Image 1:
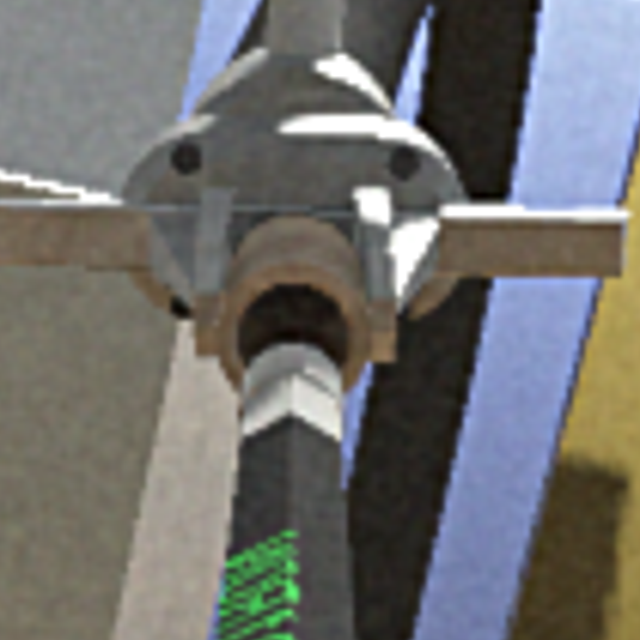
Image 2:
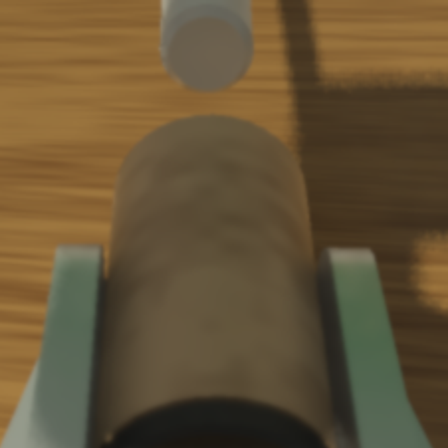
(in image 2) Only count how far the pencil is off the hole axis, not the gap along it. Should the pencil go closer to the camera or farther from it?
Farther

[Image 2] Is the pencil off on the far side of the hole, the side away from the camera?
No
